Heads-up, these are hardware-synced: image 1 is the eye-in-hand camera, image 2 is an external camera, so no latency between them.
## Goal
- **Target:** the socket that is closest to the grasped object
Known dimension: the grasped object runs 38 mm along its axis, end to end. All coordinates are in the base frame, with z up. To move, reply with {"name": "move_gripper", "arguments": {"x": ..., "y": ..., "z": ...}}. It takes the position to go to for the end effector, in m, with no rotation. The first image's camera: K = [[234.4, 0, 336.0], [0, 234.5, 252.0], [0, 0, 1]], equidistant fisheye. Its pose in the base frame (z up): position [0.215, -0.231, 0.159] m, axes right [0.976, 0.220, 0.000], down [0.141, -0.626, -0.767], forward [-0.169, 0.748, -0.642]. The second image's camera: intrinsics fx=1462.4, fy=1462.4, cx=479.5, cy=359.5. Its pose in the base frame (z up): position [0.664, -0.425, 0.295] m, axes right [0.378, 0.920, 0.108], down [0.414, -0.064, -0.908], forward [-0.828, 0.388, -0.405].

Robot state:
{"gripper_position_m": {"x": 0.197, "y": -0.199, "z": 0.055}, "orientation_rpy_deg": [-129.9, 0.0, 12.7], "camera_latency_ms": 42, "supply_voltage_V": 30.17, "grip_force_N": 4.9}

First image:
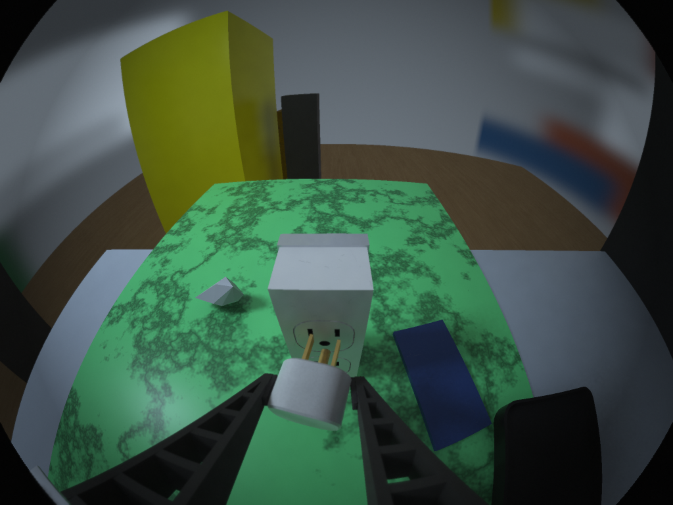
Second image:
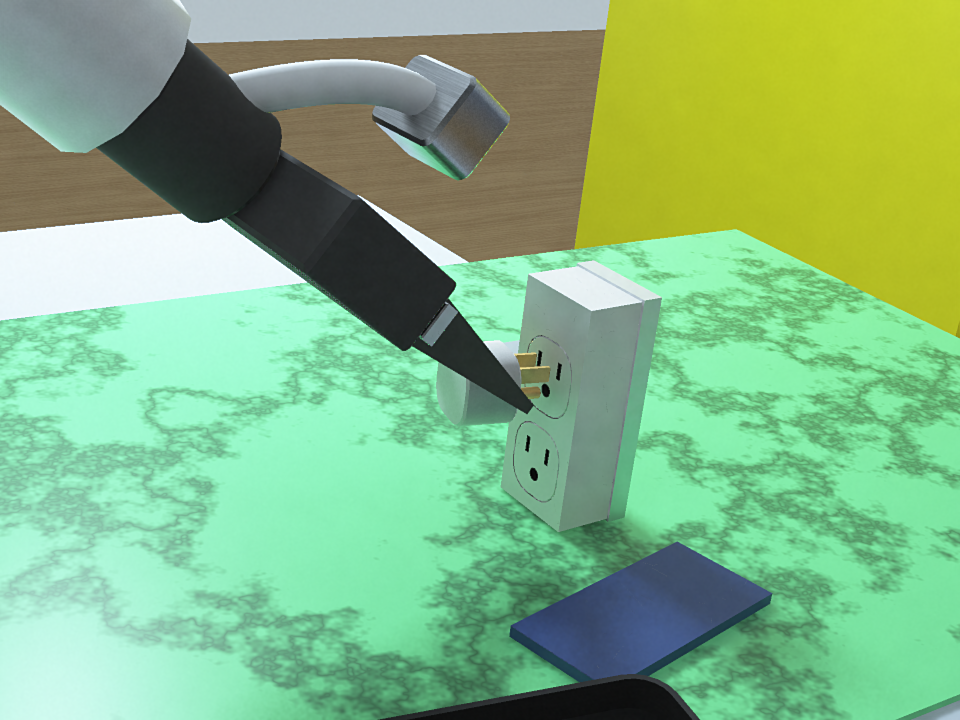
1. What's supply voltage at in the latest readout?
30.17 V

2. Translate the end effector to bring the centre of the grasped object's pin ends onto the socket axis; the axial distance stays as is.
{"name": "move_gripper", "arguments": {"x": 0.196, "y": -0.199, "z": 0.055}}
